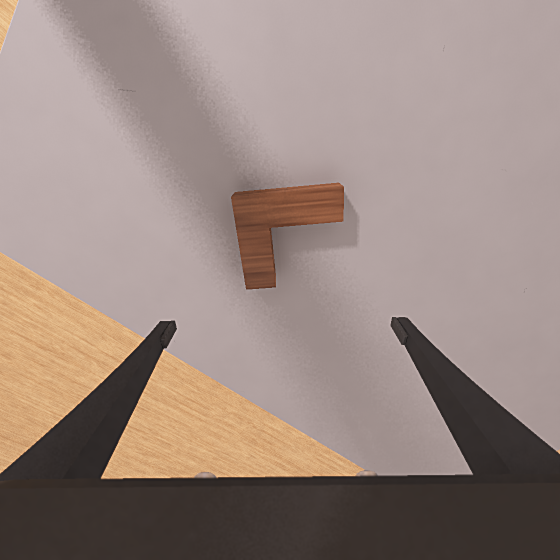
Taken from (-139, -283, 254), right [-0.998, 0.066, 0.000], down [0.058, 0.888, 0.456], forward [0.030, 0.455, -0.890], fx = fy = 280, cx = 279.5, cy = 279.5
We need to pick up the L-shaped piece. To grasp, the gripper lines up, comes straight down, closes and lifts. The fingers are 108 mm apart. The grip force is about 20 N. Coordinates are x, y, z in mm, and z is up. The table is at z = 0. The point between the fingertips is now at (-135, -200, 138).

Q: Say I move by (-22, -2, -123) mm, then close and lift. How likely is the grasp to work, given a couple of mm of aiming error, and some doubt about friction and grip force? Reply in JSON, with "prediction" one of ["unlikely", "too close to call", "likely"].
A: {"prediction": "unlikely"}

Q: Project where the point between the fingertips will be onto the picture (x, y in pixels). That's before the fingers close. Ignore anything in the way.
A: (306, 238)

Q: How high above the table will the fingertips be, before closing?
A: 15 mm

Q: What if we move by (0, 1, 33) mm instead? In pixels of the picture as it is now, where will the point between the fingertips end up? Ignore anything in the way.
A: (284, 373)

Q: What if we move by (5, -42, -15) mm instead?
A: (266, 233)

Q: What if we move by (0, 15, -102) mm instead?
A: (282, 266)

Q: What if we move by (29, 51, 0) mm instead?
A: (240, 396)

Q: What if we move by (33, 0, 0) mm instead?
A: (218, 326)

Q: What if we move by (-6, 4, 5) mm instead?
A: (295, 334)

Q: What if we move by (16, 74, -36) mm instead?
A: (266, 376)

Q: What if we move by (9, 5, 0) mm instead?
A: (265, 331)
